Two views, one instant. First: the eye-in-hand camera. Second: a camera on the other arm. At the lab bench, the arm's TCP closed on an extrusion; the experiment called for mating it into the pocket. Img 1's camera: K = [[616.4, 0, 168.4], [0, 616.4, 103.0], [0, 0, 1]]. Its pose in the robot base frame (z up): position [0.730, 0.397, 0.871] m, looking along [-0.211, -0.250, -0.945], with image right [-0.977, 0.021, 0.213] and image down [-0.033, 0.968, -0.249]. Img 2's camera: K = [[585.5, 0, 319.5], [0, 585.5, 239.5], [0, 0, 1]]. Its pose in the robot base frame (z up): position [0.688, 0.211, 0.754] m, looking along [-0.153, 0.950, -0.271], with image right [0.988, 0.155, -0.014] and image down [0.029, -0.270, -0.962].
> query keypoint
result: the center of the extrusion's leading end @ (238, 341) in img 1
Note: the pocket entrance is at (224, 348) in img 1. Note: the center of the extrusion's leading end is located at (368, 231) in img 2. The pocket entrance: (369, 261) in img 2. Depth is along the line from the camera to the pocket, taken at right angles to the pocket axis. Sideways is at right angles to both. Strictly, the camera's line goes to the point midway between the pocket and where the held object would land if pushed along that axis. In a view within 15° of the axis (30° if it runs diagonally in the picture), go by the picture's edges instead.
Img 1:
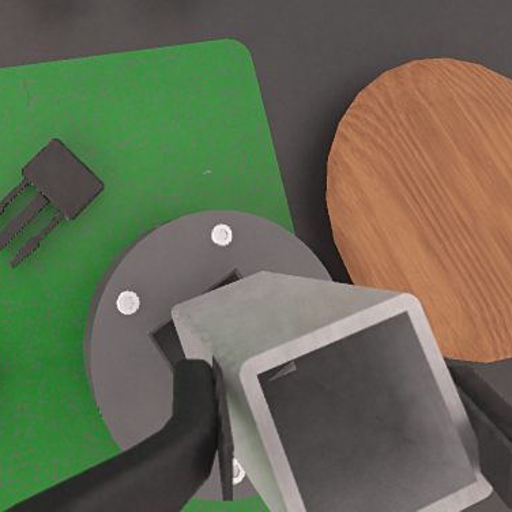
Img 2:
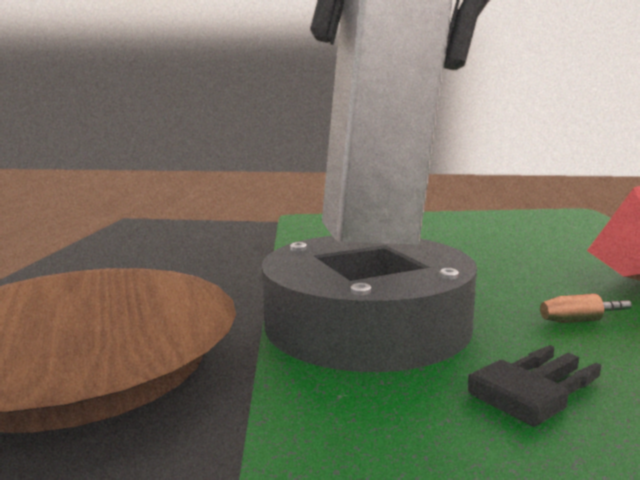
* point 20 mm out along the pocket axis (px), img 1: (247, 357)
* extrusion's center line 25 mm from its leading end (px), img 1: (262, 357)
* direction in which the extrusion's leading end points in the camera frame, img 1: [-0.12, 0.22, 0.97]
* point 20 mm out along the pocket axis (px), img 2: (370, 209)
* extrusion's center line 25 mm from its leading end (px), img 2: (376, 163)
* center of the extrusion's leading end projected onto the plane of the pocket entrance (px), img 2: (368, 263)
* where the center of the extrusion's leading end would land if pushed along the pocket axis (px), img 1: (224, 336)
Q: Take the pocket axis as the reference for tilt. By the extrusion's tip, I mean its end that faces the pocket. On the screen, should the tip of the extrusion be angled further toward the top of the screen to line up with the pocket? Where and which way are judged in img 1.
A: No
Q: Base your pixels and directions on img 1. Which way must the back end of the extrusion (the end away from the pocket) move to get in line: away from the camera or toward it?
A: Away from the camera
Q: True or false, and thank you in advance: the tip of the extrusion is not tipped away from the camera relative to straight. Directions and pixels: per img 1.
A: False
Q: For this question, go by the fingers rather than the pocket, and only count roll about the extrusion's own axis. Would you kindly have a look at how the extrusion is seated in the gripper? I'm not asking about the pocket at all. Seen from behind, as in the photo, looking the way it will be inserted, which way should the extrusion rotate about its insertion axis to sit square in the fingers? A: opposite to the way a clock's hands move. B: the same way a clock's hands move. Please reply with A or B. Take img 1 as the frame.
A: B
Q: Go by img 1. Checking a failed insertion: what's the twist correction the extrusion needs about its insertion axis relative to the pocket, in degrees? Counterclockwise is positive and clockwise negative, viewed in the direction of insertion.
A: 13.8°
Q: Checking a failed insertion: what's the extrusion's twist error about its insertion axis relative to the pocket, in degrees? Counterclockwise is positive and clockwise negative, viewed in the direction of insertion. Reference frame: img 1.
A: -13.8°
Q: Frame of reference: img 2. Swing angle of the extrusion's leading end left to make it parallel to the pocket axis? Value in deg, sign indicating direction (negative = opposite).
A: -5.8
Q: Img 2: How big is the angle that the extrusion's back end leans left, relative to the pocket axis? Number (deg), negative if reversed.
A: -5.8
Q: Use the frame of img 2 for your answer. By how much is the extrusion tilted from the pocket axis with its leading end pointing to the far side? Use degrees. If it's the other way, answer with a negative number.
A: -1.3
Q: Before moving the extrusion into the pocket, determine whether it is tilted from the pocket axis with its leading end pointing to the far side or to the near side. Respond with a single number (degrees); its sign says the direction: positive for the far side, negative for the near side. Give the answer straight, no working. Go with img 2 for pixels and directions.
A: -1.3
